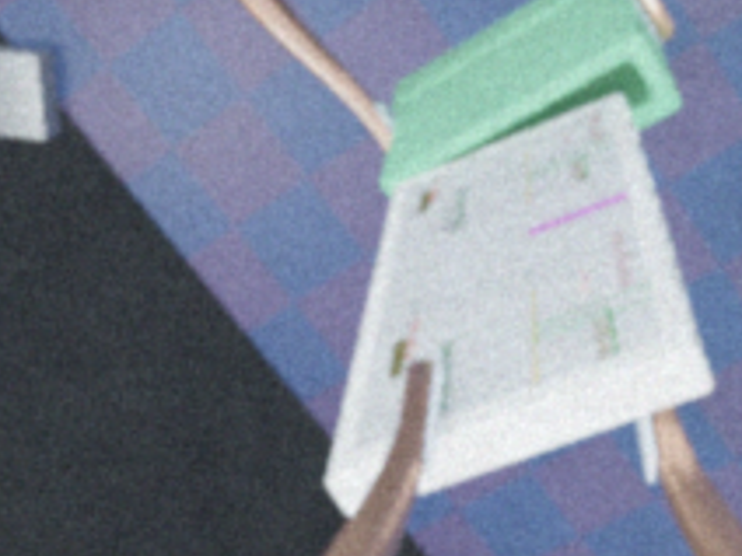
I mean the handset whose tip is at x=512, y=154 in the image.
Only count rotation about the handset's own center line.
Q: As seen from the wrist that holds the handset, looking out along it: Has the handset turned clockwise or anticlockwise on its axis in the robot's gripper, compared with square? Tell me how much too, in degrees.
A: anticlockwise, 24 degrees

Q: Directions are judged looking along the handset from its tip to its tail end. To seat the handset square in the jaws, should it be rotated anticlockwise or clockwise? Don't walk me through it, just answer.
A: anticlockwise

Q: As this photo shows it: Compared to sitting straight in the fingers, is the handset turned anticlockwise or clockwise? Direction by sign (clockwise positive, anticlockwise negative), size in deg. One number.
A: -24
